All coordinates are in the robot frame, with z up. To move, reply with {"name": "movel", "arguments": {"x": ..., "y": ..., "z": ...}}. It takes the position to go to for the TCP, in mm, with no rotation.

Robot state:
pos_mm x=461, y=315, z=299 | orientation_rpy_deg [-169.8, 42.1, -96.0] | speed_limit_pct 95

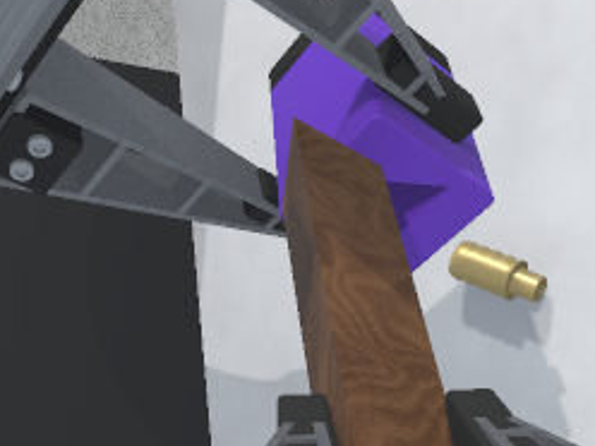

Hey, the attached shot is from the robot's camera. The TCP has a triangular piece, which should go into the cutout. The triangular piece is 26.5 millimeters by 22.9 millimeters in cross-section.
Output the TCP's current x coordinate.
461 mm

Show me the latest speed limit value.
95%
